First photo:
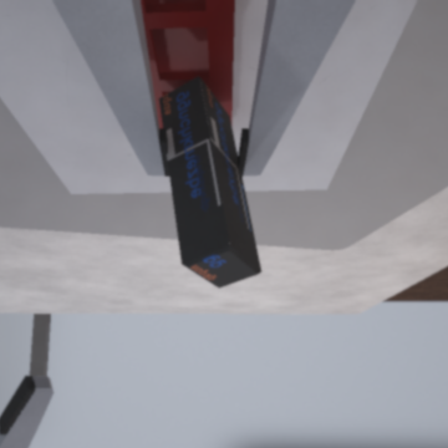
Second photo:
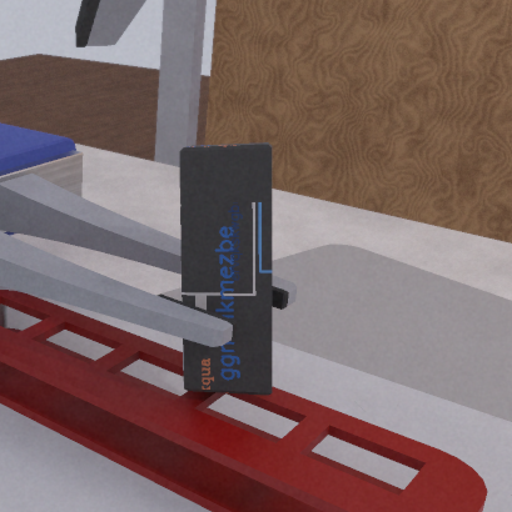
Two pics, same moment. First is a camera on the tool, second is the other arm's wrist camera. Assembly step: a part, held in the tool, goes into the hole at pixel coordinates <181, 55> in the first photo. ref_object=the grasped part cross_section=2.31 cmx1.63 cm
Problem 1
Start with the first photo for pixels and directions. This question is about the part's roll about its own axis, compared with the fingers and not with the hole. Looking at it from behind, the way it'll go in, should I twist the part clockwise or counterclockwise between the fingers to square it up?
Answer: clockwise
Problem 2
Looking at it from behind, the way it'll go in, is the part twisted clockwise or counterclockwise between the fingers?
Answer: counterclockwise
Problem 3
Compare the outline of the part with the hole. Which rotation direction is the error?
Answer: Counterclockwise
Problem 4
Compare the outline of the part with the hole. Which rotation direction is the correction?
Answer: Clockwise
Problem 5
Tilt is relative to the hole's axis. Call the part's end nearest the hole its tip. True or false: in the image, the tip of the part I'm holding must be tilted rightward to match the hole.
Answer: True
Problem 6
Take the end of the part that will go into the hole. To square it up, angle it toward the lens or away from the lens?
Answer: Toward the lens
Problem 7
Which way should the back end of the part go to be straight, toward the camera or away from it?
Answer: Away from the camera, by 11°.
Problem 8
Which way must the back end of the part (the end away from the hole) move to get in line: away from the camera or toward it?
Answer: Away from the camera
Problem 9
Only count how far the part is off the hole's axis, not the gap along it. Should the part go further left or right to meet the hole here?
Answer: left
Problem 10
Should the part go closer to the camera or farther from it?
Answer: Closer
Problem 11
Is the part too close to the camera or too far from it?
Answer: Too far
